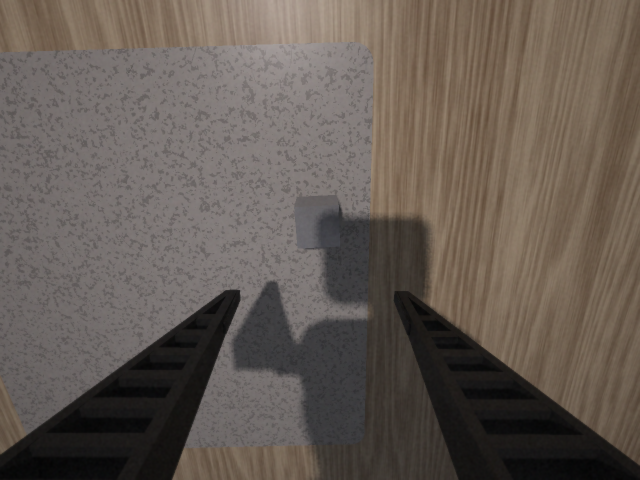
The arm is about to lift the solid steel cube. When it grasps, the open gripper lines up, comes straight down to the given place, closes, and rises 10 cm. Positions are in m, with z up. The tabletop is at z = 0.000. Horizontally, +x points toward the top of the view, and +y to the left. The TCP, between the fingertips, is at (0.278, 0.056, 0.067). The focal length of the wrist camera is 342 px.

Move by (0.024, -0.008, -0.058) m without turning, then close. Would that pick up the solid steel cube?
Yes
